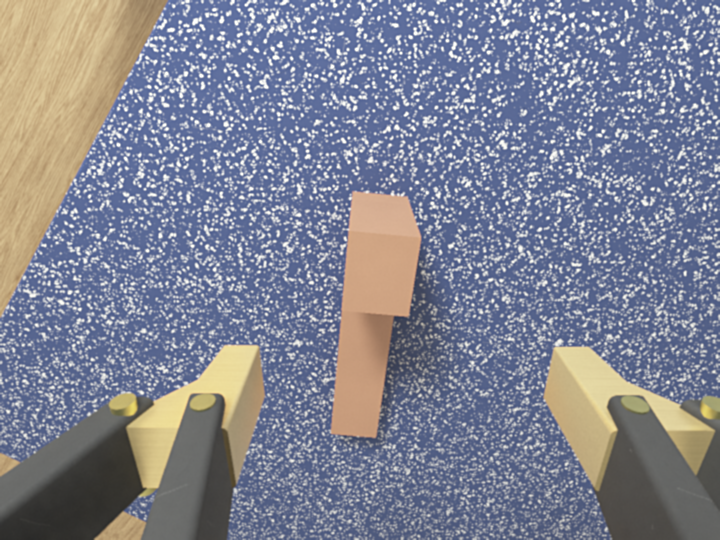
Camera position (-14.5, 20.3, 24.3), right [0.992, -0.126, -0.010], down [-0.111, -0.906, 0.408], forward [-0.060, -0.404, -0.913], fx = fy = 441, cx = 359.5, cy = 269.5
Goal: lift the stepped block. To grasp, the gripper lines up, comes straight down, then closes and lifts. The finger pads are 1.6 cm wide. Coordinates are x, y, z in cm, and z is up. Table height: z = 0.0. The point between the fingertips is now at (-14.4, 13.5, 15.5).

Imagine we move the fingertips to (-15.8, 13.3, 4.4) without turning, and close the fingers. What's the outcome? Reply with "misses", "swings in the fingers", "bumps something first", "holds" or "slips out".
holds
